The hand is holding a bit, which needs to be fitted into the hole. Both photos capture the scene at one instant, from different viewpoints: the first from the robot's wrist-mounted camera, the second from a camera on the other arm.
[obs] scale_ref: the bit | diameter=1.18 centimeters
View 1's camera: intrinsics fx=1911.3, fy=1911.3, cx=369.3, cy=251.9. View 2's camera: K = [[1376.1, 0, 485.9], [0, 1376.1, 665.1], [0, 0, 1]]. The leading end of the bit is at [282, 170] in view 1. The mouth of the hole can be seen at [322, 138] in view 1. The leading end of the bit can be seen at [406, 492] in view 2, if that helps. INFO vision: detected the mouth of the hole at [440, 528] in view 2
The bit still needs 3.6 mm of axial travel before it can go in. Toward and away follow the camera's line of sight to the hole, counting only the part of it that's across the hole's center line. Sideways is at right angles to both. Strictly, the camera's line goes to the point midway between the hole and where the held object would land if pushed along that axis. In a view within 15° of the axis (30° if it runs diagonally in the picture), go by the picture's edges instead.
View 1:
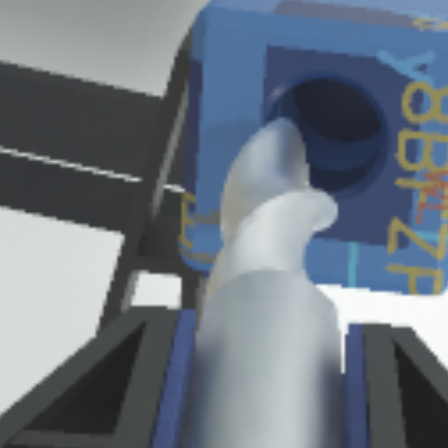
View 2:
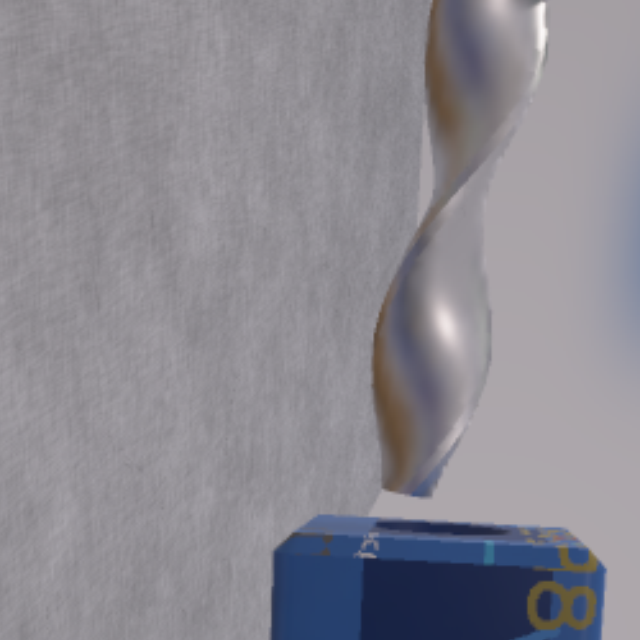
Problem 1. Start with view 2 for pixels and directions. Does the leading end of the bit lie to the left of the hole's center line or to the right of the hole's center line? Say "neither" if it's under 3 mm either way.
left
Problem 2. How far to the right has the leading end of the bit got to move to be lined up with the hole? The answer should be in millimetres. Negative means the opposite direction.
3.6
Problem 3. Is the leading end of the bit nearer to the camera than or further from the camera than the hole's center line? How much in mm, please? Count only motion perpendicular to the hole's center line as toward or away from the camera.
2.9 mm nearer
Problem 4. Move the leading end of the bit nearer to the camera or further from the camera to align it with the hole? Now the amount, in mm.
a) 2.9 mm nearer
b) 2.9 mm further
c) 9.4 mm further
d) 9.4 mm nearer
b
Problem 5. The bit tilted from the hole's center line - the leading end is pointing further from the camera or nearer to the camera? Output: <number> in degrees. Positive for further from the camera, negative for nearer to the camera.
-0.7
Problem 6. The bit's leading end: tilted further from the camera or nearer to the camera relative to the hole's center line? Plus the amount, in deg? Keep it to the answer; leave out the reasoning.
0.7 deg nearer
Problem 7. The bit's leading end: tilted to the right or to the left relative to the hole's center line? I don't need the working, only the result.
left
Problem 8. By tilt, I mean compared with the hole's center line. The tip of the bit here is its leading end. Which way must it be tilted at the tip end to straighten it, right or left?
right
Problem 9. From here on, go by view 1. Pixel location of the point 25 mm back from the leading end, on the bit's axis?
[276, 243]
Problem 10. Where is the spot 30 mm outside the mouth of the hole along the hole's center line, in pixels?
[280, 222]
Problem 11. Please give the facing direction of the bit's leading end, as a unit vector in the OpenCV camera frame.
[-0.02, -0.32, 0.95]
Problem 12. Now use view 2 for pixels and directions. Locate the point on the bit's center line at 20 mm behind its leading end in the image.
[442, 290]
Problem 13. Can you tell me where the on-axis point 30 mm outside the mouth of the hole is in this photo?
[456, 225]
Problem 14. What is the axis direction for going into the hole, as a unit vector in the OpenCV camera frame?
[-0.06, 0.98, 0.17]
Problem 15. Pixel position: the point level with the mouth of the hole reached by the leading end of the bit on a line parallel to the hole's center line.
[405, 528]
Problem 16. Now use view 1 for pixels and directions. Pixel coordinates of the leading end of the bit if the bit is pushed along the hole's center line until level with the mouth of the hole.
[287, 161]
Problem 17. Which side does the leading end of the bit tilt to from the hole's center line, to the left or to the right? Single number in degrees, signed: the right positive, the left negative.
-6.6
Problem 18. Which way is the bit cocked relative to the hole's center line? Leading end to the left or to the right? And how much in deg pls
6.6 deg left
